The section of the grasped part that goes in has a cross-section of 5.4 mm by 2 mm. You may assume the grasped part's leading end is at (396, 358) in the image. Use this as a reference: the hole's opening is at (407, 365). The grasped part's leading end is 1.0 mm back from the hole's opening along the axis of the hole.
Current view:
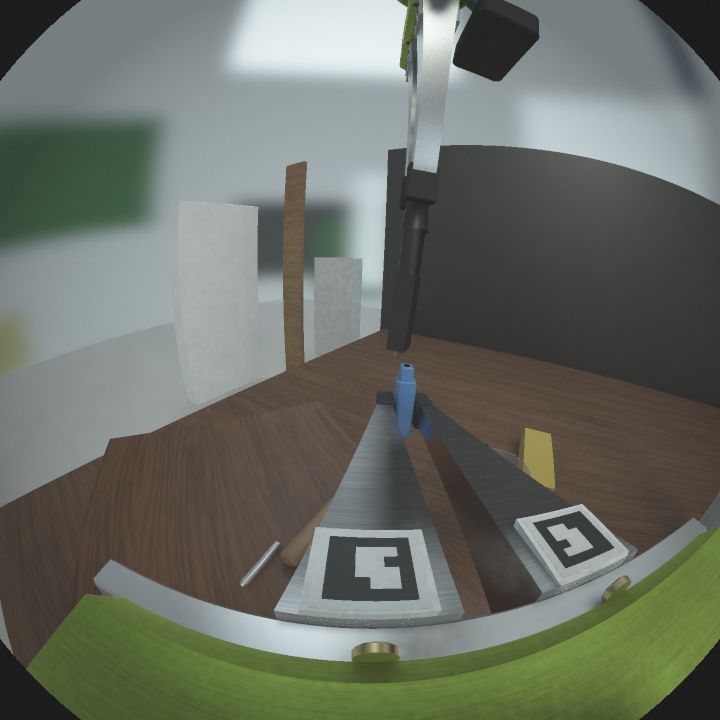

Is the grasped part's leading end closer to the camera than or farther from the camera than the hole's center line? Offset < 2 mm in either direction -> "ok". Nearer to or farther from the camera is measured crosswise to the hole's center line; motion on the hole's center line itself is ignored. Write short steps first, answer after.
Tip at (396, 358), hole at (407, 365)
Gap along the axis ≈ 1.0 mm
Pushed straight in, it lands at (396, 360)
Its miss has a component of 4.5 px farther from the camera
Scale that way ≈ 0.46 px/mm
Offset = 4.5 / 0.46 = 9.8 mm
Answer: Farther
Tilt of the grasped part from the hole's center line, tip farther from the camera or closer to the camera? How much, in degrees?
7° farther
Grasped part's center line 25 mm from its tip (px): (404, 304)
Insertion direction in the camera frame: [-0.04, 0.98, 0.20]
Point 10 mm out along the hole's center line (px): (408, 342)
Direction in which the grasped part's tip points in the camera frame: [-0.11, 0.94, 0.33]
